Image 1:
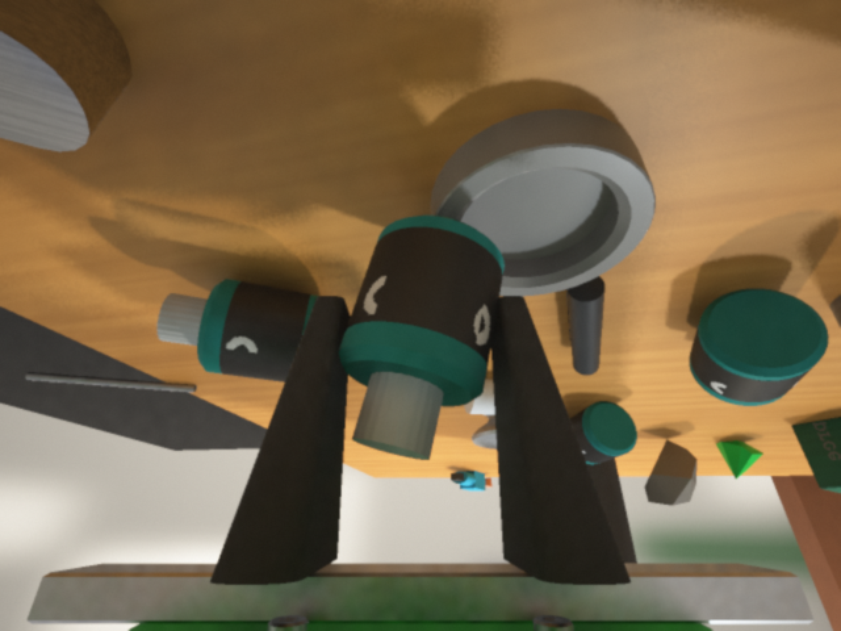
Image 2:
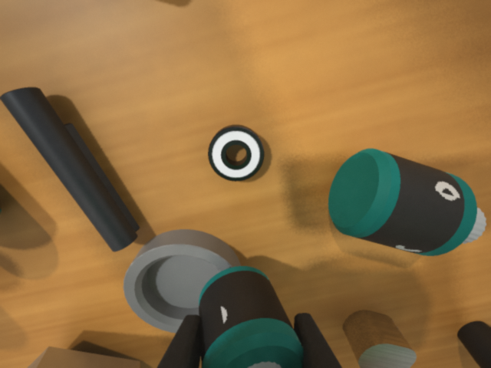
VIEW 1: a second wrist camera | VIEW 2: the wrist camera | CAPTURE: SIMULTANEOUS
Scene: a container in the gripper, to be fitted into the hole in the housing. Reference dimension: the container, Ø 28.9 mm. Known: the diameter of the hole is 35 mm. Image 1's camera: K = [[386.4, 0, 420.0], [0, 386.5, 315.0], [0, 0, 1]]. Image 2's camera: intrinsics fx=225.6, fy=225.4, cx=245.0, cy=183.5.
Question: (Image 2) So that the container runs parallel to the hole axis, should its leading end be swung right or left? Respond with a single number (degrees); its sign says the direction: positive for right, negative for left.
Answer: +11
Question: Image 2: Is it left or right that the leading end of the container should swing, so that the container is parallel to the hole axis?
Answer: right
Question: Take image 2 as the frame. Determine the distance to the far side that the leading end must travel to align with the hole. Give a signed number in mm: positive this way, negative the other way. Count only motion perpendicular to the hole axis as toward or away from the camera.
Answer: +5.8
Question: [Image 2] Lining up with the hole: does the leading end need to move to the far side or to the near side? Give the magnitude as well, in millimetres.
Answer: 5.8 mm to the far side
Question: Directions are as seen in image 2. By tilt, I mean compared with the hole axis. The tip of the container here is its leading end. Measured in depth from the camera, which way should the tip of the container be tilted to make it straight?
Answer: Toward the camera
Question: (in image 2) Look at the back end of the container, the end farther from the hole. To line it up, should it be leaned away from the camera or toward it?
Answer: Away
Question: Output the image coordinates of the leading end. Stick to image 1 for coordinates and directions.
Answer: [441, 253]
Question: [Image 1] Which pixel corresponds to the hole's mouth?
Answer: [535, 239]
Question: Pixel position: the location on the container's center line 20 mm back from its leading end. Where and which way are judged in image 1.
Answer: [421, 331]
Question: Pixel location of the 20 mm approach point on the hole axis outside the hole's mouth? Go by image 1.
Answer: [548, 315]
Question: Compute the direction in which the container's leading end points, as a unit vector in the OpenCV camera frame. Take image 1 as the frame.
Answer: [0.23, -0.87, 0.43]
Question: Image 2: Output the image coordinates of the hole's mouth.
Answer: [183, 293]
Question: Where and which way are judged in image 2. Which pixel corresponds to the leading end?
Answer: [235, 294]
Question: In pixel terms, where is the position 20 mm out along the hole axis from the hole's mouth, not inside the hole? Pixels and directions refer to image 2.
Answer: [169, 343]
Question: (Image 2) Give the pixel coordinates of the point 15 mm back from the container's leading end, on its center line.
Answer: [244, 327]
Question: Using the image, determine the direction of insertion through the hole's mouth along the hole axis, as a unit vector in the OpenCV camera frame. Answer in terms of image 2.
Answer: [-0.03, -0.36, 0.93]
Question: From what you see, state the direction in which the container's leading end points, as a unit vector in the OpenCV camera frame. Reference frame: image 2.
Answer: [-0.23, -0.28, 0.93]
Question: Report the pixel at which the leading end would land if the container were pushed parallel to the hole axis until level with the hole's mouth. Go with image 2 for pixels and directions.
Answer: [235, 288]
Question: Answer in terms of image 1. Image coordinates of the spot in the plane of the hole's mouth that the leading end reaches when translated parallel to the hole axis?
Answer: [441, 242]
